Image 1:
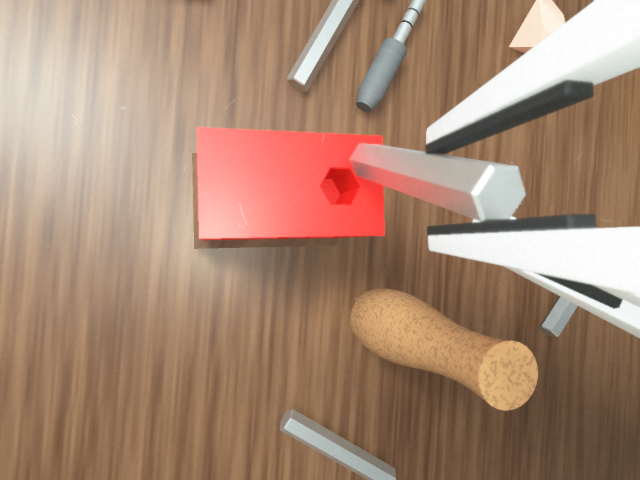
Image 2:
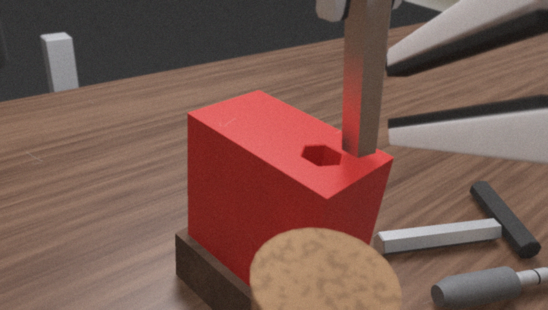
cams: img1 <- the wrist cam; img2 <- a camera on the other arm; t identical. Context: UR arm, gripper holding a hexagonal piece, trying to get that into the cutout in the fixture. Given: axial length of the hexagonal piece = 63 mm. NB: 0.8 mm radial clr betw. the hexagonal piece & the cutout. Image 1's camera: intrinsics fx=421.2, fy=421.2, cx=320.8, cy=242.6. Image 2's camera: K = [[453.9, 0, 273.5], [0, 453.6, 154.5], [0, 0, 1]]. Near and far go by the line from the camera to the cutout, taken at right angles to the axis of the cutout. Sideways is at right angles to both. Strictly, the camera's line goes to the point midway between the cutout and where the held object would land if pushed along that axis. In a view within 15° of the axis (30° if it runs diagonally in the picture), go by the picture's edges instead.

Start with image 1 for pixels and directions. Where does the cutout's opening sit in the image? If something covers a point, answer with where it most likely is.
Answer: (341, 186)

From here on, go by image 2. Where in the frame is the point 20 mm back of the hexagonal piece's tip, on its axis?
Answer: (363, 89)

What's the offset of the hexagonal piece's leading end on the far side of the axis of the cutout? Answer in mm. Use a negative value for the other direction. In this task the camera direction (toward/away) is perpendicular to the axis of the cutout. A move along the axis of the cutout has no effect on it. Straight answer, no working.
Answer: 3.1

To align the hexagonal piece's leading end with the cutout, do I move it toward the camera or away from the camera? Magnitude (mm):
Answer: 3.1 mm toward

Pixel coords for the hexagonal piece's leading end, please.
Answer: (359, 146)

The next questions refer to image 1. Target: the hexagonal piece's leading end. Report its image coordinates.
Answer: (365, 159)

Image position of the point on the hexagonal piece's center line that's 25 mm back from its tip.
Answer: (402, 169)

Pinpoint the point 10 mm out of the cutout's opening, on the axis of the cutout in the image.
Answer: (351, 181)

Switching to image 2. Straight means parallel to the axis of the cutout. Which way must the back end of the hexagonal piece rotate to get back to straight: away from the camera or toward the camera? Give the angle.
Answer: Away from the camera, 15°

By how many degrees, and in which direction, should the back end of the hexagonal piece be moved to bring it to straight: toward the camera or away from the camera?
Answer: 15°, away from the camera

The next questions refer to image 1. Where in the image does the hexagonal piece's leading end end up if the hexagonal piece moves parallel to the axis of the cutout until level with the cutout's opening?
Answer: (361, 161)

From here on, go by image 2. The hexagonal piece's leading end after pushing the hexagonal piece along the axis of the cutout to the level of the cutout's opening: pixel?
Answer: (357, 156)

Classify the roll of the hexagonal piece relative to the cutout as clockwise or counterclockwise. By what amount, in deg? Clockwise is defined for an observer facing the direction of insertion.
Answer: 0°

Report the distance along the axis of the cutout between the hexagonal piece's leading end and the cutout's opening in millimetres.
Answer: 3.3 mm

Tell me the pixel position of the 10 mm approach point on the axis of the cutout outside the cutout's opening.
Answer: (327, 123)

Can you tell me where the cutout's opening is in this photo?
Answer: (322, 154)

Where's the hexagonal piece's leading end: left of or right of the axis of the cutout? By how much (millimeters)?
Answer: 9.9 mm right

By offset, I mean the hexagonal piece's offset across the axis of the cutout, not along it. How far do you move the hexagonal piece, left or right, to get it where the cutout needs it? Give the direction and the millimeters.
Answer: 9.9 mm left

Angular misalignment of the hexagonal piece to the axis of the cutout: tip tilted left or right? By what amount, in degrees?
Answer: 7° right

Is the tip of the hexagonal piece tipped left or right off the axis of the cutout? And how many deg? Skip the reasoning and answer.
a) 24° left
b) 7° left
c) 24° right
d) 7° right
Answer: d

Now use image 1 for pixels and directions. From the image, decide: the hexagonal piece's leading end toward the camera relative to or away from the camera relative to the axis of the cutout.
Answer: away

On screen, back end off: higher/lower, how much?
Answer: Lower, 15°

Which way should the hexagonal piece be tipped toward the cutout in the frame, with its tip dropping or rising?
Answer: dropping
